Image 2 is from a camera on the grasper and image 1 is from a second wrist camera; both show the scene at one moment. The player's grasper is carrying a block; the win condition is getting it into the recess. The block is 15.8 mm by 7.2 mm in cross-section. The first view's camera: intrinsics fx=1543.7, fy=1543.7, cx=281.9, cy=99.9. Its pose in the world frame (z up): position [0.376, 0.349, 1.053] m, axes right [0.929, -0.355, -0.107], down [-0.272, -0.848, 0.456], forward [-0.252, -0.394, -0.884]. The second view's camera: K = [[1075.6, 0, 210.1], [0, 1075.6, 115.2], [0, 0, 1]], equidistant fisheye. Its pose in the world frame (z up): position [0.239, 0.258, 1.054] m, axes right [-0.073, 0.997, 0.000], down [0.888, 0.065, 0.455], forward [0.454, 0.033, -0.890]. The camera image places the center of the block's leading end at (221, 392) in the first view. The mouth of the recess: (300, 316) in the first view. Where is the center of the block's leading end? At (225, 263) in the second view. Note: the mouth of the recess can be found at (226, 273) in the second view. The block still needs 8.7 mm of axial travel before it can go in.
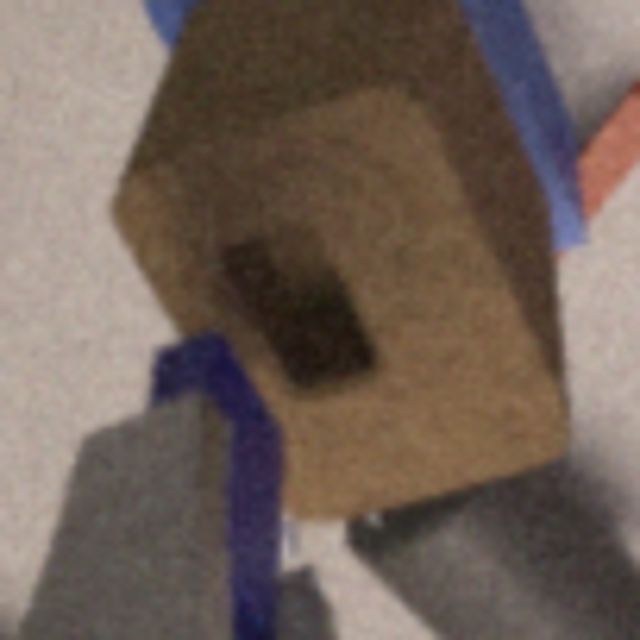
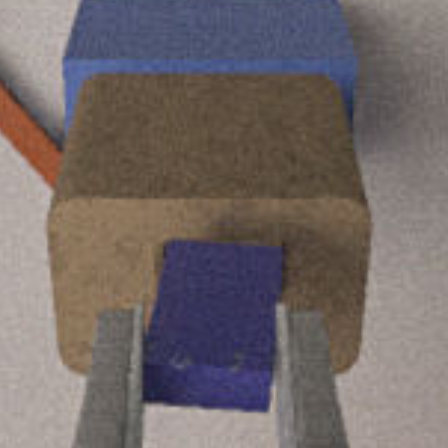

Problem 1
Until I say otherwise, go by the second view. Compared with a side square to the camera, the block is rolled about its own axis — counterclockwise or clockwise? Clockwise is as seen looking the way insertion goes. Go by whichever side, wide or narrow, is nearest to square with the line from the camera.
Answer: Counterclockwise
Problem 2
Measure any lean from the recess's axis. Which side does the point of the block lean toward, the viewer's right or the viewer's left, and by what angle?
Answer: The viewer's right, 6.4°
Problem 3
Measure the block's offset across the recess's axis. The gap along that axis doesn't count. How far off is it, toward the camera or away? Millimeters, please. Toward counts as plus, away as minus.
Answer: +7.9 mm
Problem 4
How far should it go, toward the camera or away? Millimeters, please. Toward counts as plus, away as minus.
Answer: -7.9 mm
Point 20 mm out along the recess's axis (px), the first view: (279, 443)
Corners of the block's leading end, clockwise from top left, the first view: (151, 348), (217, 325), (287, 435), (224, 456)
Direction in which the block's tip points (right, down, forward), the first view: [0.03, -0.53, 0.85]
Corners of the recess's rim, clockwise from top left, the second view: (161, 244), (291, 244), (288, 300), (163, 300)
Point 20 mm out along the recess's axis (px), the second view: (228, 358)
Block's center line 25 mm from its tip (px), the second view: (205, 386)
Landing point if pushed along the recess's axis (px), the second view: (225, 228)
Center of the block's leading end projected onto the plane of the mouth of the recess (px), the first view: (232, 340)
